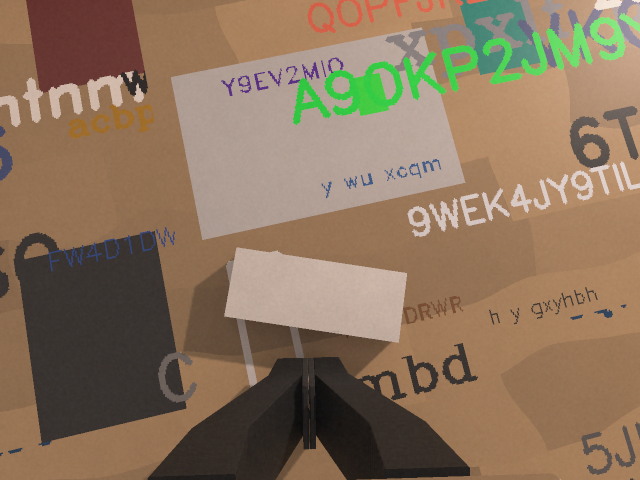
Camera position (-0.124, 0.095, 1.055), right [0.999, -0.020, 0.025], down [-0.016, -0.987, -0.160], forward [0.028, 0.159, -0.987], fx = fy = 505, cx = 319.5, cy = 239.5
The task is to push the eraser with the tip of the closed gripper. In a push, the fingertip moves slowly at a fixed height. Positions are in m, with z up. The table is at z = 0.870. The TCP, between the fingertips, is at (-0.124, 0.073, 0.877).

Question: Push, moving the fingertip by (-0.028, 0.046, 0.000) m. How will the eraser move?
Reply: It slides, and turns clockwise by about 35° (seen from above).

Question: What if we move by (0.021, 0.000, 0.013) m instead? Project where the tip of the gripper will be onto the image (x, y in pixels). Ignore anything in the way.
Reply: (373, 389)

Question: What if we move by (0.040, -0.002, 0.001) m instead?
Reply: (425, 389)

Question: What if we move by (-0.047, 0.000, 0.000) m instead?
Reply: (171, 389)
